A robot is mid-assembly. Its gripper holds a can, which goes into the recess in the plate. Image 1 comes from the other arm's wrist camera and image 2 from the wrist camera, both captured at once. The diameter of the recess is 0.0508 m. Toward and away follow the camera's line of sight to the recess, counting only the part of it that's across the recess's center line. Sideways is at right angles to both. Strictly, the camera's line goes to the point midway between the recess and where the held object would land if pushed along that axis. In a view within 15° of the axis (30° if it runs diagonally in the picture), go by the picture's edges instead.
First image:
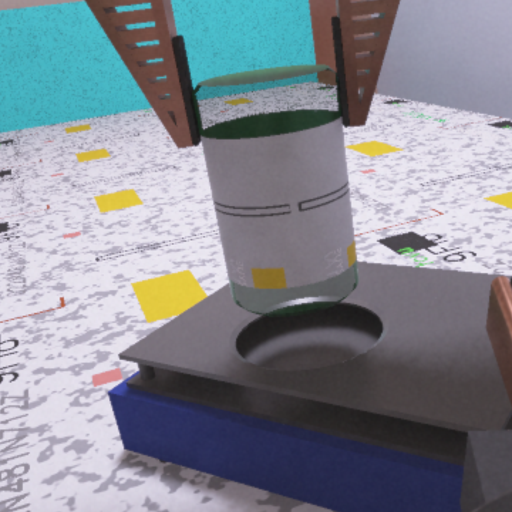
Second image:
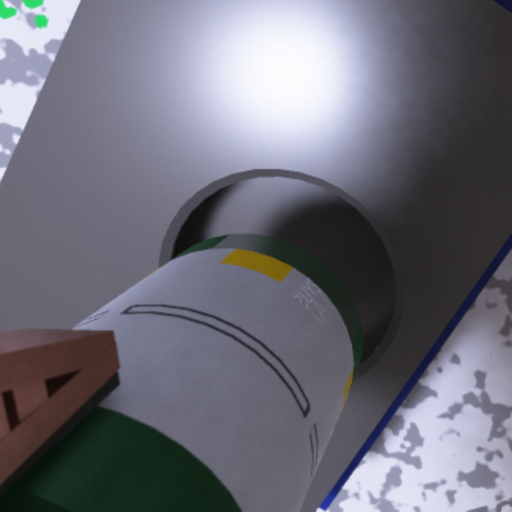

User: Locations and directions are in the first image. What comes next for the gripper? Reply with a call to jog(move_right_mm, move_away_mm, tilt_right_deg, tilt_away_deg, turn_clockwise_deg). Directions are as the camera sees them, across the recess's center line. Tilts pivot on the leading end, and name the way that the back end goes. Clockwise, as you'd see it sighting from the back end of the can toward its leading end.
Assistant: jog(2.3, 0.7, 0, 0, 0)
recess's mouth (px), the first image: (308,329)
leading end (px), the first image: (296,291)
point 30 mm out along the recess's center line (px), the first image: (297,247)
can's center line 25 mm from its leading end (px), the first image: (285,218)
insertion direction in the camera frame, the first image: [0.11, 0.89, 0.43]
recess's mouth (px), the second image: (281,288)
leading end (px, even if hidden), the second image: (260,330)
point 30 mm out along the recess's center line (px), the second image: (221,358)
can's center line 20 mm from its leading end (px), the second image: (214,386)
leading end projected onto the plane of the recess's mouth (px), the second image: (286,298)
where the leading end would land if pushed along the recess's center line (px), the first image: (302,331)
